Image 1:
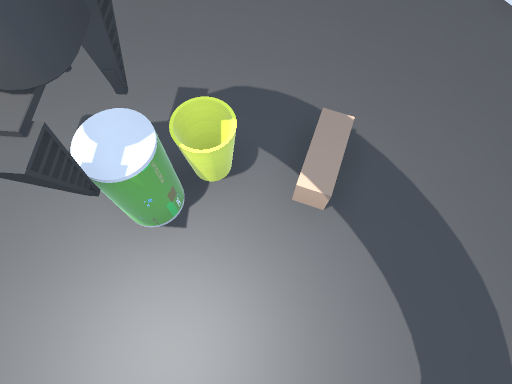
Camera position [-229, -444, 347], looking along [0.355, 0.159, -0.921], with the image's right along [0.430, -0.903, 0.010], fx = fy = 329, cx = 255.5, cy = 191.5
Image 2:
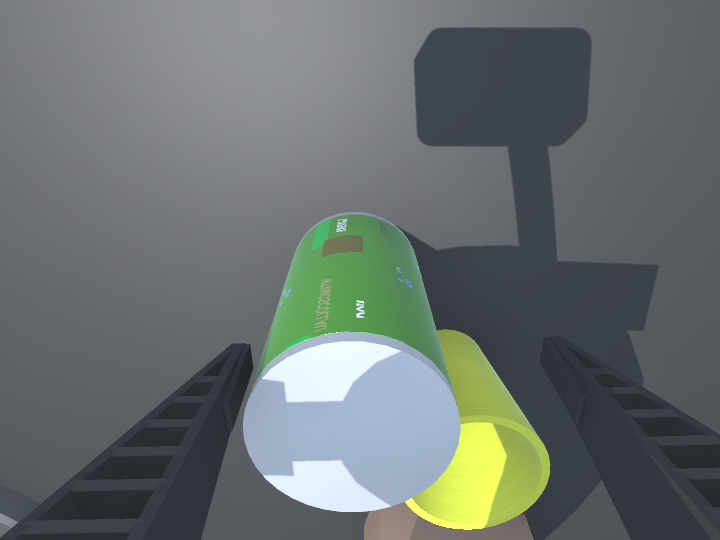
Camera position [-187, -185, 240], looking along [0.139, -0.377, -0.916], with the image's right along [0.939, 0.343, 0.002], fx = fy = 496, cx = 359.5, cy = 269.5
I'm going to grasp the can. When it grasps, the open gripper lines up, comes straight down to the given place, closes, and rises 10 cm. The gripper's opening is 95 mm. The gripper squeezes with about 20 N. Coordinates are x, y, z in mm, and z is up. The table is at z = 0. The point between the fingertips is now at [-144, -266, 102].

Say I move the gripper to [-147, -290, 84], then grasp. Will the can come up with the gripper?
Yes.

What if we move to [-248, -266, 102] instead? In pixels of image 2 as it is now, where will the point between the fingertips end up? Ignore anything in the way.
[73, 252]

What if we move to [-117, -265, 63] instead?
[452, 317]

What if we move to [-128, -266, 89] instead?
[435, 346]

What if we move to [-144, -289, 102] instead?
[371, 405]
